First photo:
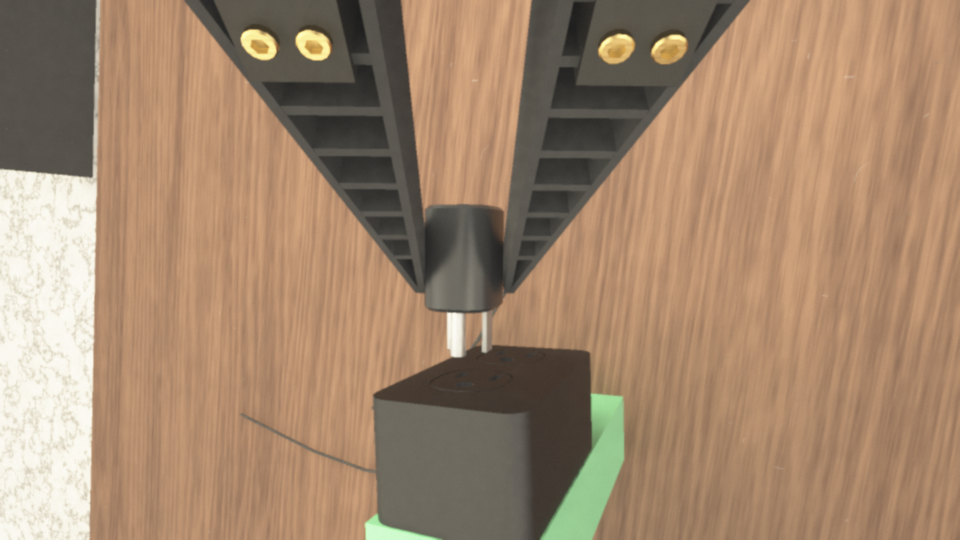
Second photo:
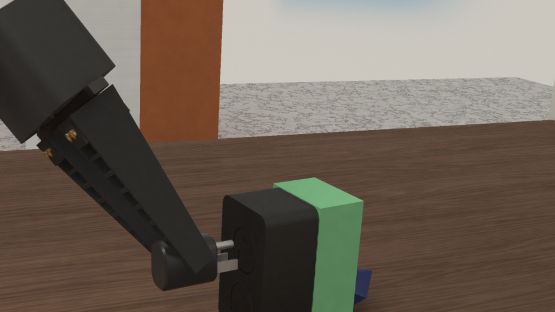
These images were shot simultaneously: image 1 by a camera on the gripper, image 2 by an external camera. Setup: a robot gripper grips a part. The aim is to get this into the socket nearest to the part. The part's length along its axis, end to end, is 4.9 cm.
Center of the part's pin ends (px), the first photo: (464, 353)
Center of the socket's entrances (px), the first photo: (471, 379)
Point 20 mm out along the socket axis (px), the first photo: (469, 321)
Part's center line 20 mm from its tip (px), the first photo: (464, 293)
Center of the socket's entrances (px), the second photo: (244, 250)
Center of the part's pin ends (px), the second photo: (232, 252)
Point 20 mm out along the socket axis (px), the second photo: (215, 256)
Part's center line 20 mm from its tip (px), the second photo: (203, 258)
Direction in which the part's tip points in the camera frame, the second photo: [0.85, -0.10, 0.51]
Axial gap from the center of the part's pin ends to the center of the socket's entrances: 9.3 mm
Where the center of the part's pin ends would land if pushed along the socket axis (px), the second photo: (245, 250)
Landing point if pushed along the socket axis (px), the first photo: (465, 380)

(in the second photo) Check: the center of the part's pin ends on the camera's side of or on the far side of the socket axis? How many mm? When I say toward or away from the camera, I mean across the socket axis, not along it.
2.2 mm to the camera's side

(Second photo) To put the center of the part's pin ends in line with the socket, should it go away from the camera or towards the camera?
Away

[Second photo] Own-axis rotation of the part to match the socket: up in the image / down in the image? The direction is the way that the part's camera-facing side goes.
Down

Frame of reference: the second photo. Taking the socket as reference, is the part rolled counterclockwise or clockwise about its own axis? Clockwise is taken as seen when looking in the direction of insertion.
Counterclockwise

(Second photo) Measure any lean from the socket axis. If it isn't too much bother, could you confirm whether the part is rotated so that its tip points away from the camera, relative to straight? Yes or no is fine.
No

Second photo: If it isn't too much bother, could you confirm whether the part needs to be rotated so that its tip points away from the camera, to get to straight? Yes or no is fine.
Yes

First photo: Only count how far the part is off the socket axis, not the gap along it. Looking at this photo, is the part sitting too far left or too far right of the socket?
It's sitting too far left.

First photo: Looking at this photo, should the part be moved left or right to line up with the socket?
It should be moved right.
